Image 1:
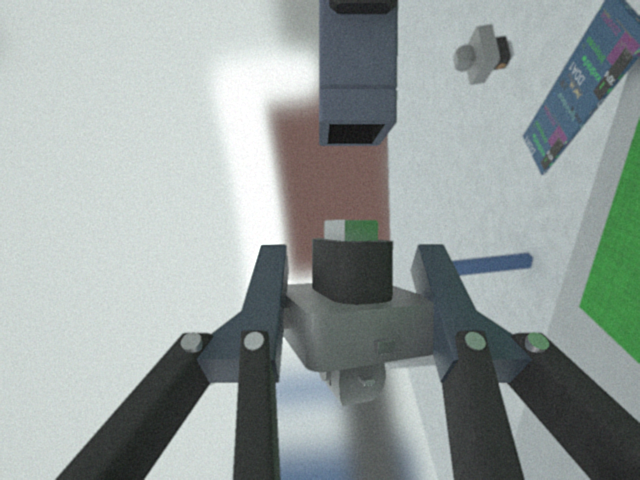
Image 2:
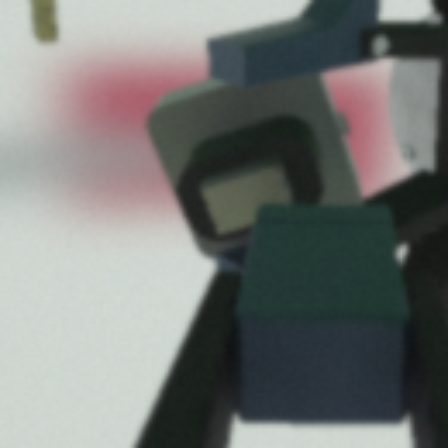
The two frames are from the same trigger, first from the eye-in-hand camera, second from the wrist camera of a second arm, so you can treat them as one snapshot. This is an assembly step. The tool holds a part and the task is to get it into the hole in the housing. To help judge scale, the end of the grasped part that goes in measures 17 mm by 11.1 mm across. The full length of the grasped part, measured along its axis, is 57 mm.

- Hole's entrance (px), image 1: (353,135)
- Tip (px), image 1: (349,220)
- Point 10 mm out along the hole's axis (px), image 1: (352,172)
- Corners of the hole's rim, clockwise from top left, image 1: (329,123), (385,123), (372,143), (327,143)
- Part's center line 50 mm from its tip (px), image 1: (349,372)
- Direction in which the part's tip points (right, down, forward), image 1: [0.00, -1.00, -0.05]
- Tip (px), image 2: (247,201)
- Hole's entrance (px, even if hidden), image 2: (322,250)
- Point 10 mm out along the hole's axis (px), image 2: (322,229)
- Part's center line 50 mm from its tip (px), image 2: (263,131)
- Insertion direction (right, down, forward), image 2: [-0.02, 0.34, -0.94]
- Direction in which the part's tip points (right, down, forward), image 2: [-0.02, 0.34, -0.94]
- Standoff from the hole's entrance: 23 mm
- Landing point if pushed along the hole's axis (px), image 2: (236,246)
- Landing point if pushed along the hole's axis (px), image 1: (350,148)
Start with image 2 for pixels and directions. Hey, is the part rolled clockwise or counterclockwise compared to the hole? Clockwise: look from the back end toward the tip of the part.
Clockwise
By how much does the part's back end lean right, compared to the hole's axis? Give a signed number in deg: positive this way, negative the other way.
0
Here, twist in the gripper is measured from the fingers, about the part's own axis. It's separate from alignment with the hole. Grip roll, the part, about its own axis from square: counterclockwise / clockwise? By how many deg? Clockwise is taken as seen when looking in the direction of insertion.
Clockwise, 19°
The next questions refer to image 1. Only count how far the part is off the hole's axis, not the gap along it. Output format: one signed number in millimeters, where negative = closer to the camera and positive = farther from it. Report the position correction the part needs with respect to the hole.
-16
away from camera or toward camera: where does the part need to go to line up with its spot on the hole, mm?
toward camera, 16 mm
